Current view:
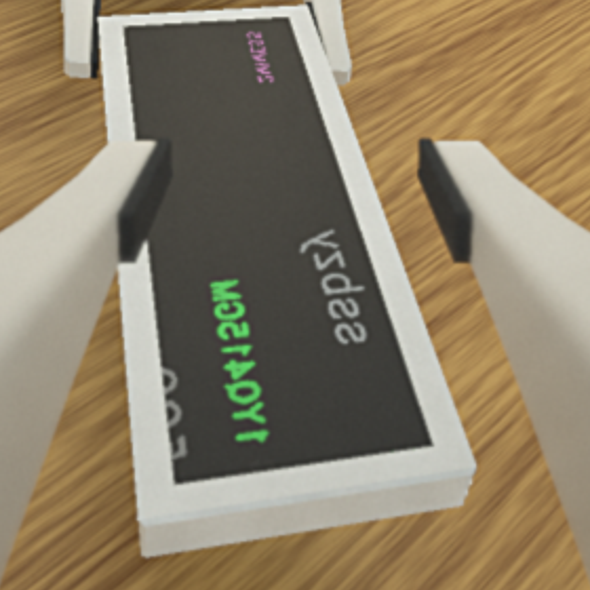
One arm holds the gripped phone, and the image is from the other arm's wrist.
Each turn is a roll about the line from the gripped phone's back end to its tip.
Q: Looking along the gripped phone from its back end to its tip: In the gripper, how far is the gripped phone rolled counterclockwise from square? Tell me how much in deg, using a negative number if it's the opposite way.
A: -4.3
